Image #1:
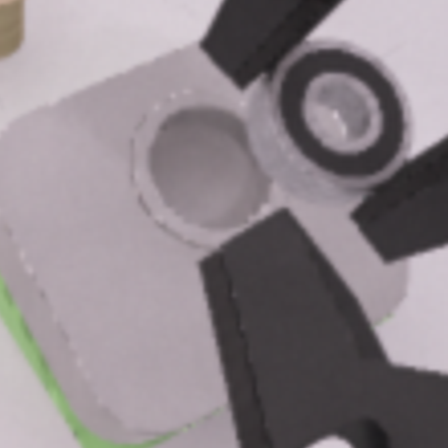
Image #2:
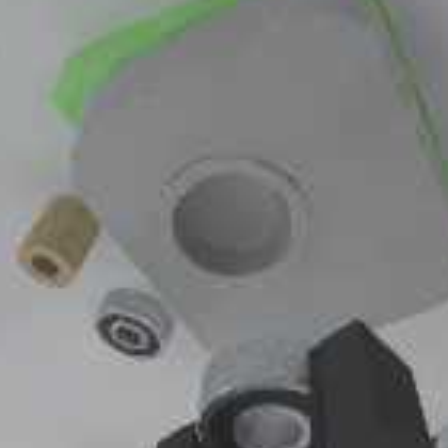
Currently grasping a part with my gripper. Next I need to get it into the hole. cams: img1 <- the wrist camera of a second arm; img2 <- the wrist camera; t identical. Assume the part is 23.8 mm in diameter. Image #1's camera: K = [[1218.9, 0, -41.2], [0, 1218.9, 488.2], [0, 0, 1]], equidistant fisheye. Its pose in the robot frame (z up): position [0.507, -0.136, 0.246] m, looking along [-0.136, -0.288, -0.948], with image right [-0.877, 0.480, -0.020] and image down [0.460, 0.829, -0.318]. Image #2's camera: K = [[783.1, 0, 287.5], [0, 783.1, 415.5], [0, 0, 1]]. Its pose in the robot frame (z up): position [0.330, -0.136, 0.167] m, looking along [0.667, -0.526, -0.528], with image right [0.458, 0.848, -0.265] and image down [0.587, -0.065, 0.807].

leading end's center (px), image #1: (319, 131)
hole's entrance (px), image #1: (213, 167)
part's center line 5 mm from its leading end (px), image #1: (332, 120)
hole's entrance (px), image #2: (233, 229)
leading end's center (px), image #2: (274, 390)
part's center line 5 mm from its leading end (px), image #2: (273, 413)
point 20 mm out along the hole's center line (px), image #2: (228, 293)
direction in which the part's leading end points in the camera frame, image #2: [0.00, -0.75, 0.66]
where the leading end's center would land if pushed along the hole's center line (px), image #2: (276, 224)
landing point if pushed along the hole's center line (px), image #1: (221, 211)
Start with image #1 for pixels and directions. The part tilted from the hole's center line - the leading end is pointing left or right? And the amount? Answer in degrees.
0°
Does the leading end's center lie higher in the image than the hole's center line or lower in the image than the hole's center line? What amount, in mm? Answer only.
lower, 8.7 mm
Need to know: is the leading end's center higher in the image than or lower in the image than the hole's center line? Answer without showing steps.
lower
